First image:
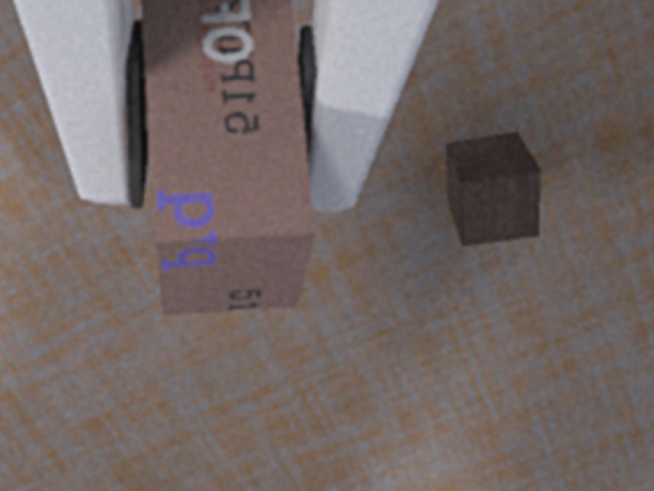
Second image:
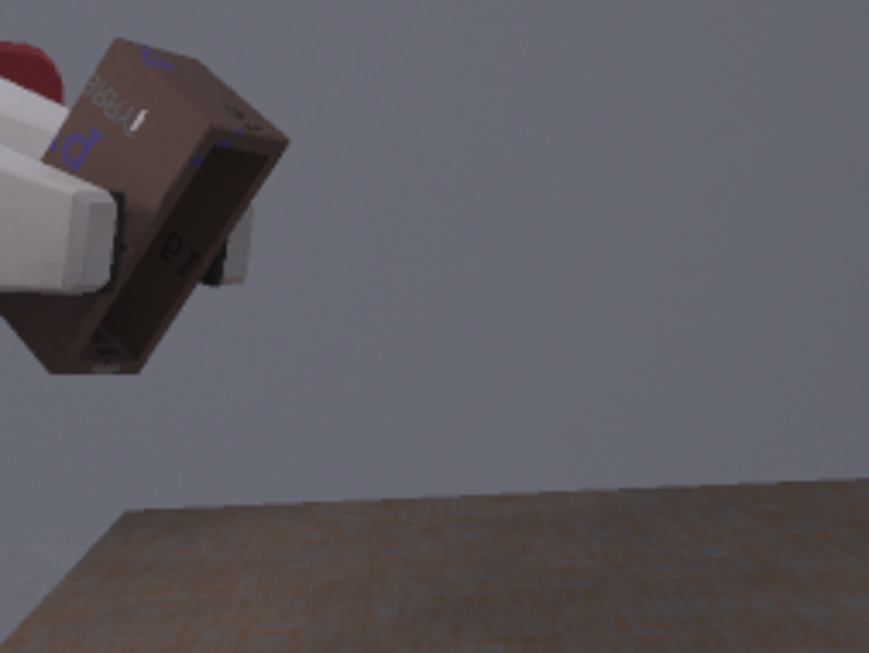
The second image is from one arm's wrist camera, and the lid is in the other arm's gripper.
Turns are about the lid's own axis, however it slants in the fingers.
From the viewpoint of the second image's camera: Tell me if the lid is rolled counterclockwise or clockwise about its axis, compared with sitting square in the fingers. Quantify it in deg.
6 degrees clockwise
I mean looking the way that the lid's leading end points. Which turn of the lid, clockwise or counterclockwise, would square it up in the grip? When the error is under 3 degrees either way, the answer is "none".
Clockwise
